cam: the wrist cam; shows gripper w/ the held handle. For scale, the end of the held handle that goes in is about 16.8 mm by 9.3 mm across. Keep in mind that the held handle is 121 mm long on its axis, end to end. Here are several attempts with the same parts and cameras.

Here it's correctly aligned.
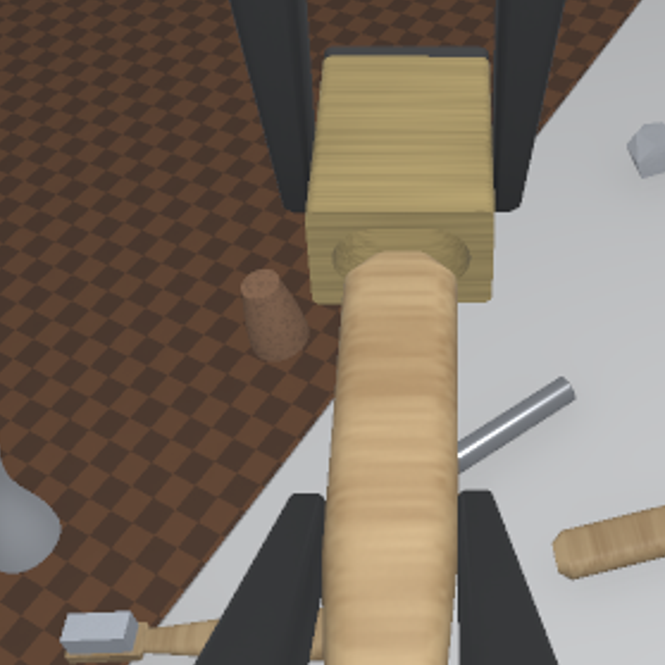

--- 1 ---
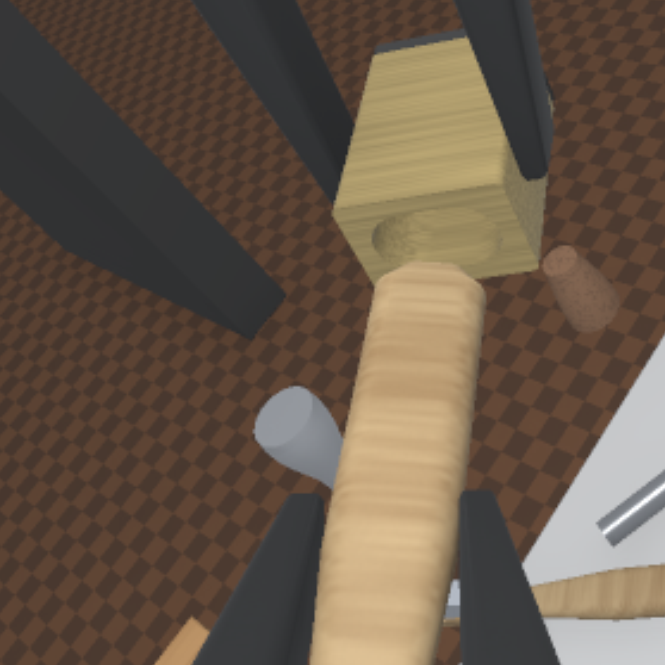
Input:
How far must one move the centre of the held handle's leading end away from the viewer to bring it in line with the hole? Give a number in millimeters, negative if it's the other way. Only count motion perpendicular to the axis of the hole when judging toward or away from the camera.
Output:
0
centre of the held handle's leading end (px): (433,275)
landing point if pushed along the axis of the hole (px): (439,241)
